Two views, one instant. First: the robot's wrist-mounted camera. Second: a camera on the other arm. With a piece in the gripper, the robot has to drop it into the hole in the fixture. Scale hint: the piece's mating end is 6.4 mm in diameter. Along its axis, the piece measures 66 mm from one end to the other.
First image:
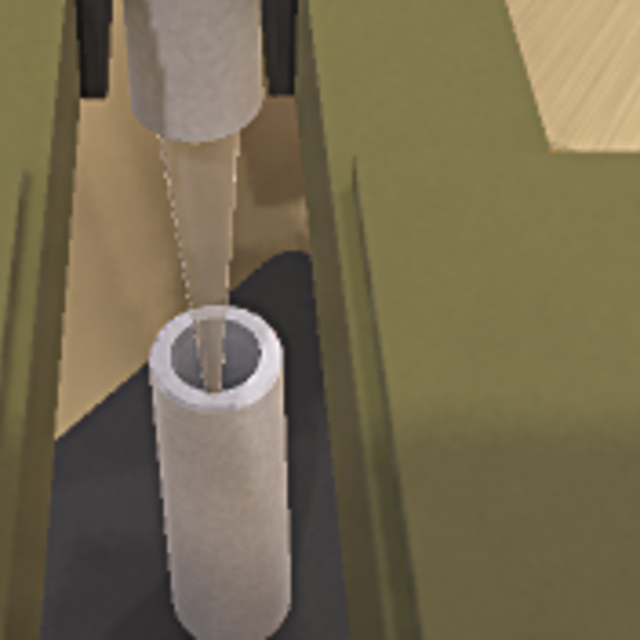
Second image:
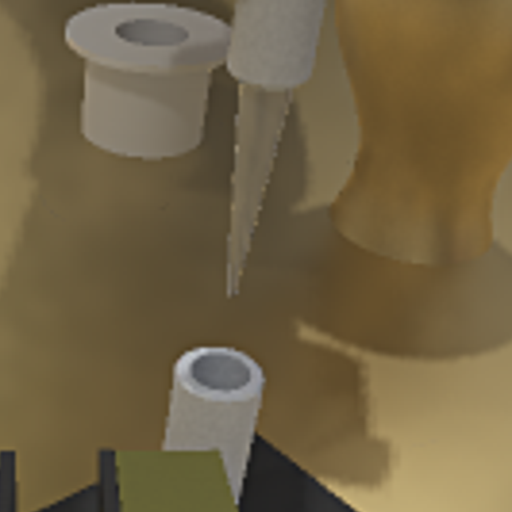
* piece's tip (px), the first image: (213, 391)
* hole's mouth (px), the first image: (215, 354)
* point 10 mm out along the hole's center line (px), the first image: (210, 274)
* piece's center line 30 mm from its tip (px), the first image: (197, 112)
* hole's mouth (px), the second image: (220, 371)
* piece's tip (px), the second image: (230, 293)
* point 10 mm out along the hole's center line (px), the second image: (231, 310)
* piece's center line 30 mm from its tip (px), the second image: (266, 81)
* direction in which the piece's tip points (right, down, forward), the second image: [-0.04, 0.74, 0.67]
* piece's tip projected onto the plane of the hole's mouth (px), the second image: (223, 332)
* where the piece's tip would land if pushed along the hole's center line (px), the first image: (216, 443)
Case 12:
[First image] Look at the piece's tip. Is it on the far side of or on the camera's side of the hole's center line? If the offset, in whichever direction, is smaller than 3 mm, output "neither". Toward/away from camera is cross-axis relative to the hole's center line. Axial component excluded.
camera's side
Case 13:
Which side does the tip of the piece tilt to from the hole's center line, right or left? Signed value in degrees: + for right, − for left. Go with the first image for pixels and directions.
-1
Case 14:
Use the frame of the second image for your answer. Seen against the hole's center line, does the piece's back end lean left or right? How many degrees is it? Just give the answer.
left, 1°
